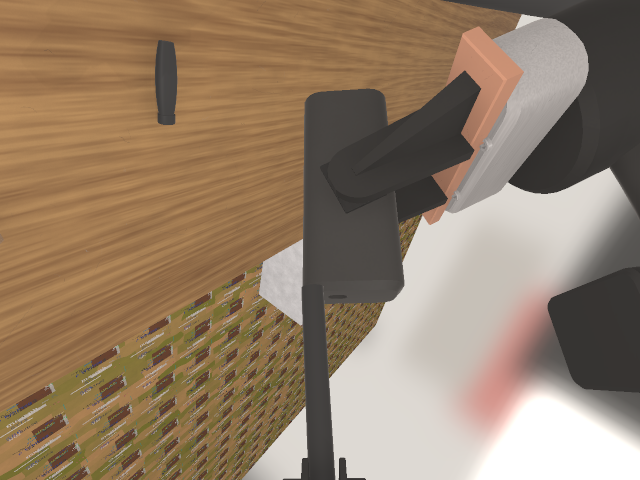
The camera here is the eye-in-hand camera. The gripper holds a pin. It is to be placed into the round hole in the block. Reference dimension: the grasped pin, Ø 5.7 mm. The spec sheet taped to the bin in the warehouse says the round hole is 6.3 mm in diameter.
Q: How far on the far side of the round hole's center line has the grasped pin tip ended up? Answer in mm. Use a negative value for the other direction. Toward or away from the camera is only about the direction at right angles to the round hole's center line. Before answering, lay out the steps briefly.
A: Tip at [312, 287], round hole at [337, 297]
Gap along the axis ≈ 3.0 mm
Pushed straight in, it lands at [312, 275]
Its miss has a component of 21.2 px closer to the camera
Scale that way ≈ 0.82 px/mm
Offset = 21.2 / 0.82 = 25.9 mm
So: -25.9

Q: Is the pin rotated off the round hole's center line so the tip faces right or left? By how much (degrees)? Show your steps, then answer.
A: Tip at [312, 287]
30 mm back along its center line: [318, 417]
If it were straight, that would be at [312, 417]
The difference has a component of 6.4 px right
At about 4.45 px/mm, that's 6.4 / 4.45 = 1.4 mm
Its tail end leans asin(1.4 / 30) = 3° that way, so its tip points left
So: left, 3°

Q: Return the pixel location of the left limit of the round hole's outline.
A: [328, 297]

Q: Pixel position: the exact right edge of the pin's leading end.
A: [323, 286]

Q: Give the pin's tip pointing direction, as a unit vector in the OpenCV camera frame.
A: [-0.06, -0.92, 0.39]

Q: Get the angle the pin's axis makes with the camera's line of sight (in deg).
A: 75°

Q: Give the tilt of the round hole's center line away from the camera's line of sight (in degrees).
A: 78°
